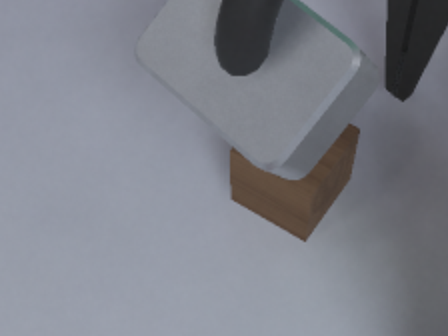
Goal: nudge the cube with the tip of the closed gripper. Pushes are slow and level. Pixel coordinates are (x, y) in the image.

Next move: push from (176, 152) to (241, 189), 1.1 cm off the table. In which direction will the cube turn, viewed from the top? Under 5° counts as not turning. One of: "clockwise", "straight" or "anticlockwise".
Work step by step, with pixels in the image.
In the image, it goes mostly right.
The center of mass is at (293, 165). Projected to the push's height, it's at (292, 173).
The push's line passes below the center of mass.
Pushing right, below the center of mass, turns it counterclockwise.
Answer: anticlockwise
